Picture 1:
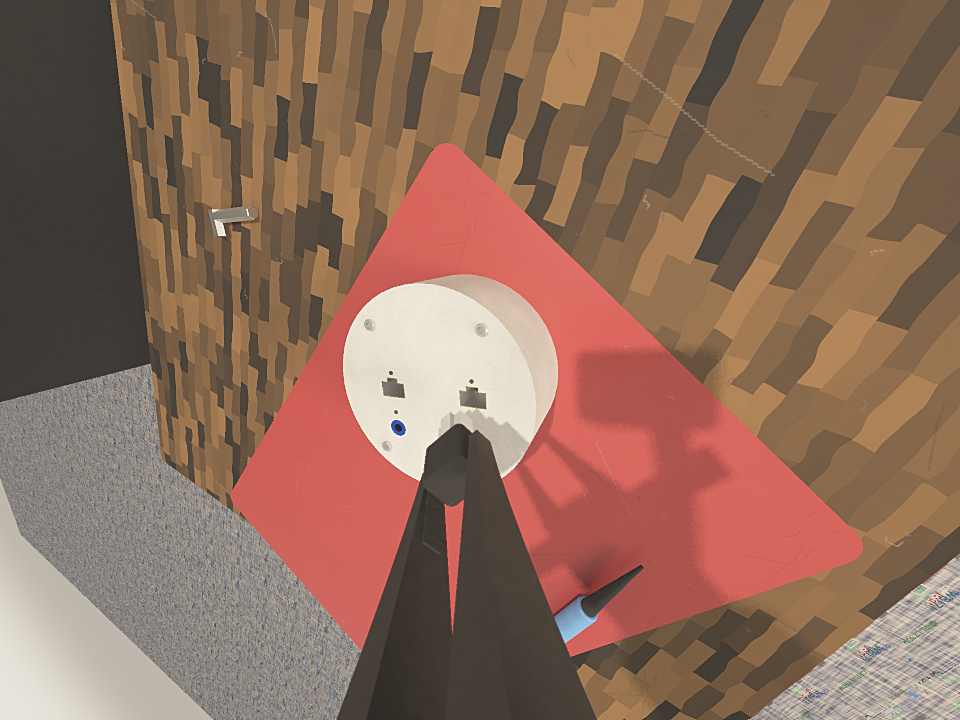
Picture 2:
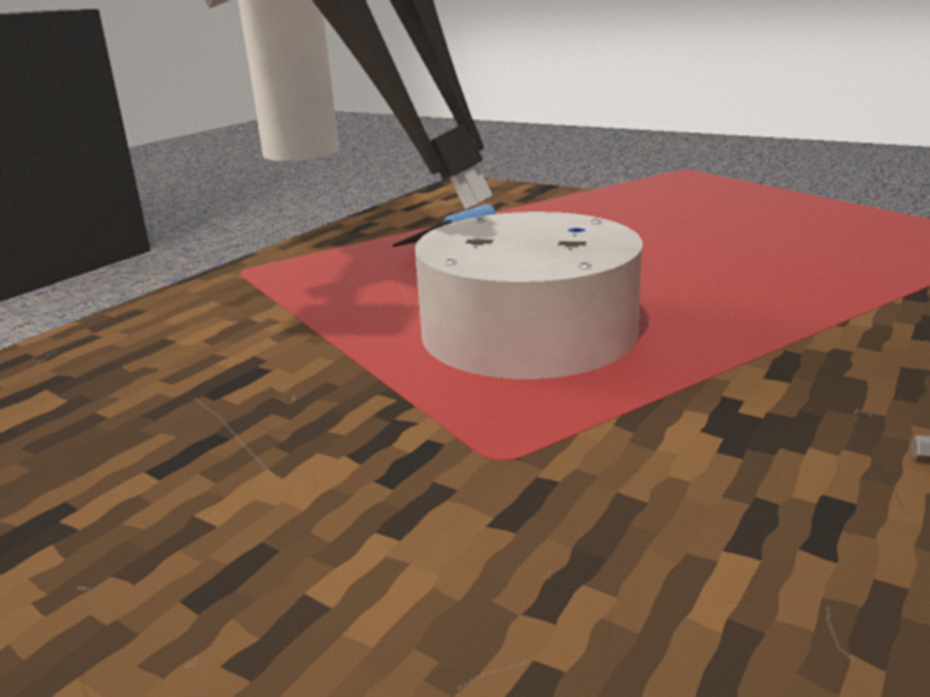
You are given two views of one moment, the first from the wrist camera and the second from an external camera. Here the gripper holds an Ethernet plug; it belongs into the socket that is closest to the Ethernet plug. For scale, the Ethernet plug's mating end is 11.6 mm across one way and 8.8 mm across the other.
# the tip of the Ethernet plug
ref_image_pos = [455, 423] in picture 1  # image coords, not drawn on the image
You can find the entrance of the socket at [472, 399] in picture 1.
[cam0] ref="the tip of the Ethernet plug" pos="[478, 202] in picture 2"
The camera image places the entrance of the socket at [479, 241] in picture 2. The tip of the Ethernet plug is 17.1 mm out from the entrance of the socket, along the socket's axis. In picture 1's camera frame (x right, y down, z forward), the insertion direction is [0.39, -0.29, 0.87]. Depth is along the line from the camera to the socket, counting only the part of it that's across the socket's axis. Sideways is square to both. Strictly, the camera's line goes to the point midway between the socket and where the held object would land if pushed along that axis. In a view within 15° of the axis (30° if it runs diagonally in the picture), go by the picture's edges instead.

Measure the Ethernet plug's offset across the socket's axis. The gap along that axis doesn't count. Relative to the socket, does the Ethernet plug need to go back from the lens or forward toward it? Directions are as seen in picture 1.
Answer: Forward toward the lens, 2 mm.
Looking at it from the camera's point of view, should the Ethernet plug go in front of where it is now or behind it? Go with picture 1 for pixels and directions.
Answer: front
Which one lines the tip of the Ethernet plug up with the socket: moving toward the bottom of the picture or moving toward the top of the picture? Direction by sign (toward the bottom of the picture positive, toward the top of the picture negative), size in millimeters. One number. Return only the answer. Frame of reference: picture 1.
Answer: -2
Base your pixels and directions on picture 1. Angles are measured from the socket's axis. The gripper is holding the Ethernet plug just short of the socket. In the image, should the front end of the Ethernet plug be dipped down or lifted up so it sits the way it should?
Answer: down
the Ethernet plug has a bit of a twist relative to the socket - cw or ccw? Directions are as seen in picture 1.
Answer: ccw
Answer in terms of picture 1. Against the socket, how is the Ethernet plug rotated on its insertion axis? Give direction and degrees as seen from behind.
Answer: Anticlockwise 38°
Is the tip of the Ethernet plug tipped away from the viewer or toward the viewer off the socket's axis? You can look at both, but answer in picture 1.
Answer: Away
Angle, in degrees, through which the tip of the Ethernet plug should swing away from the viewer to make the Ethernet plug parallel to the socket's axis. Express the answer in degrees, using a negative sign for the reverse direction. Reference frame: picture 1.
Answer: -15
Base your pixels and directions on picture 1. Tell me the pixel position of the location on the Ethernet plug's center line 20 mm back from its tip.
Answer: [455, 456]
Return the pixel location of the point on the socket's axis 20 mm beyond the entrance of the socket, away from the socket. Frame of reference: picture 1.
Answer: [451, 420]
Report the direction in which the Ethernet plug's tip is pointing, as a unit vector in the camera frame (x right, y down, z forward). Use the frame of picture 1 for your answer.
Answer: [-0.06, -0.38, 0.92]
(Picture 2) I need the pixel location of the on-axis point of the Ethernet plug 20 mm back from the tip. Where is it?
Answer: [458, 160]
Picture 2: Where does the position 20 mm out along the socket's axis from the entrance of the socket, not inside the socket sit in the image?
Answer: [477, 197]
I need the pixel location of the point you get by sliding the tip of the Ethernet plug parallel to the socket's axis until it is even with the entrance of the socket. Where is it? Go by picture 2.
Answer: [480, 239]
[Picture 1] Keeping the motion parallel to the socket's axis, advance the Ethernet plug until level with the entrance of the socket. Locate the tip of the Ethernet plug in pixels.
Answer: [473, 406]
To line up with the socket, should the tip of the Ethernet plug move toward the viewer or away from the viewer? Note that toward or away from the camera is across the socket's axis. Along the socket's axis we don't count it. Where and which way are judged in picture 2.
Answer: Toward
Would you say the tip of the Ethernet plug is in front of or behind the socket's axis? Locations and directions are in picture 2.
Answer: Behind
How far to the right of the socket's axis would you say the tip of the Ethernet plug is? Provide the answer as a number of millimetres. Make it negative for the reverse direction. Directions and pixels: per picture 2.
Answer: 0
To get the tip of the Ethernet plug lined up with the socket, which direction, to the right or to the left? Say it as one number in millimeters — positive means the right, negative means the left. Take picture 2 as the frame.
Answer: 0
